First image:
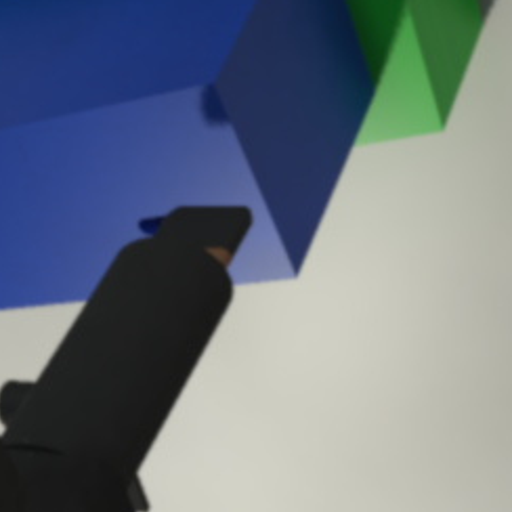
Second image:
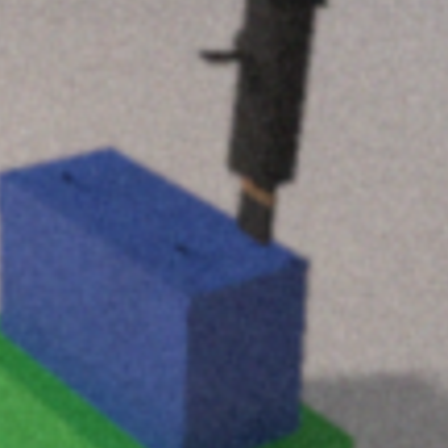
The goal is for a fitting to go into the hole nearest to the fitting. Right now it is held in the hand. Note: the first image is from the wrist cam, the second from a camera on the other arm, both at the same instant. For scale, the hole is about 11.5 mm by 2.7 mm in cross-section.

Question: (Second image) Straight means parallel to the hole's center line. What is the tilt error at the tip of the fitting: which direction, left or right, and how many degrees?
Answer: Left, 4°
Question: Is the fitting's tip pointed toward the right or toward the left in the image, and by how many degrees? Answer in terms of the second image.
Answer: Toward the left, 4°
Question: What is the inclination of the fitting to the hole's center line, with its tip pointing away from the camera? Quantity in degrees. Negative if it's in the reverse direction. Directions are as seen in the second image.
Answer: -3
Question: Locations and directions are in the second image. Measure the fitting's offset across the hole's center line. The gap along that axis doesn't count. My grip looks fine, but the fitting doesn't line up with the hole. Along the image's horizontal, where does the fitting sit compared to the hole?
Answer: To the right of it.
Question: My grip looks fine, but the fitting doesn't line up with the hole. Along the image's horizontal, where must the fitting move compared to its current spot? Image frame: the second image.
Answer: To the left of it.
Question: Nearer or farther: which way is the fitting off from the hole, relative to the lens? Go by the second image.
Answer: Nearer
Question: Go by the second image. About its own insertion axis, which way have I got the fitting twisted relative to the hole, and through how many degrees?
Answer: Clockwise, through 8 degrees.
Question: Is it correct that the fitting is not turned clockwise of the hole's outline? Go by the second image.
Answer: No
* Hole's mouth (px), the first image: [177, 222]
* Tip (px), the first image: [212, 213]
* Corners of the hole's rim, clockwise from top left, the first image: [135, 219], [212, 208], [220, 225], [143, 236]
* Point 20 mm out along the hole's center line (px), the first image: [120, 337]
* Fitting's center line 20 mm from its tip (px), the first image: [145, 325]
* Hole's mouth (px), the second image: [195, 256]
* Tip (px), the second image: [253, 236]
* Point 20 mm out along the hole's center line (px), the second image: [199, 155]
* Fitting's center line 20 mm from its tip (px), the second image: [265, 131]
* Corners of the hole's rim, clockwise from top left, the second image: [172, 247], [183, 244], [219, 266], [208, 269]
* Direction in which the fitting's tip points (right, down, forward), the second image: [-0.12, 0.94, 0.32]
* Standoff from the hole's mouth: 6.5 mm
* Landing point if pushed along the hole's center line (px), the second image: [251, 269]
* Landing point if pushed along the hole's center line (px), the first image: [230, 175]
